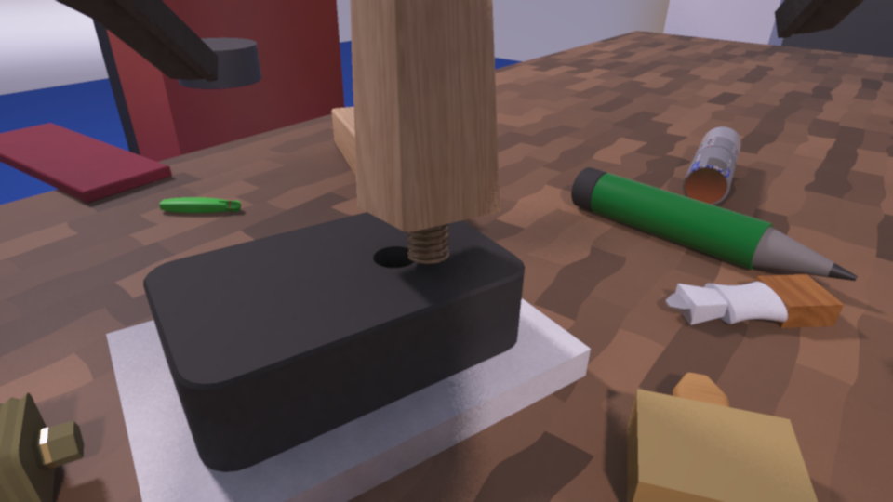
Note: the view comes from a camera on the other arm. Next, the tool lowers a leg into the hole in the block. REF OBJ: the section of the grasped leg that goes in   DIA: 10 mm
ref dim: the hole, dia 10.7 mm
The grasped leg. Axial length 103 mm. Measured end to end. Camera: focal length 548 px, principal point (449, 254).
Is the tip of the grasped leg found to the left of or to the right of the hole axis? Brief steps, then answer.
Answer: Bottom at (428, 256), hole at (395, 256)
Gap along the axis ≈ 2.2 mm
Pushed straight in, it lands at (428, 264)
Its miss has a component of 33.6 px to the right
Scale that way ≈ 4.18 px/mm
Offset = 33.6 / 4.18 = 8.0 mm
Answer: Right

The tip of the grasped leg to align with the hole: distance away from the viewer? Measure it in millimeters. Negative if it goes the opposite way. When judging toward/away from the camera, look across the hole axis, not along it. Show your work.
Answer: Bottom at (428, 256), hole at (395, 256)
Gap along the axis ≈ 2.2 mm
Pushed straight in, it lands at (428, 264)
Its miss has a component of 8.3 px toward the viewer
Scale that way ≈ 2.11 px/mm
Offset = 8.3 / 2.11 = 3.9 mm
Answer: +3.9

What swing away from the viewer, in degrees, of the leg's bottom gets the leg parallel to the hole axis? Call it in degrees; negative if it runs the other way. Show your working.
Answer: If it were straight, the leg would be seen about 60° from end-on
It's seen about 69° from end-on
Its tail end leans 69 - 60 = 9° away from the viewer, so its bottom points toward the viewer
Answer: +9

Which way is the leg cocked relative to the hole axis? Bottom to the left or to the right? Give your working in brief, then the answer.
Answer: Bottom at (428, 256)
50 mm back along its center line: (420, 26)
If it were straight, that would be at (429, 28)
The difference has a component of 7.4 px to the left
At about 5.1 px/mm, that's 7.4 / 5.1 = 1.5 mm
Its tail end leans asin(1.5 / 50) = 2° that way, so its bottom points to the right
Answer: Right

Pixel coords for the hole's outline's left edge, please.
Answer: (373, 257)

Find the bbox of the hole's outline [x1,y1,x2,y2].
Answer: [373, 246, 416, 268]

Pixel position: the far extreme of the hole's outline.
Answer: (395, 246)

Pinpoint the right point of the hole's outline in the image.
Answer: (417, 256)
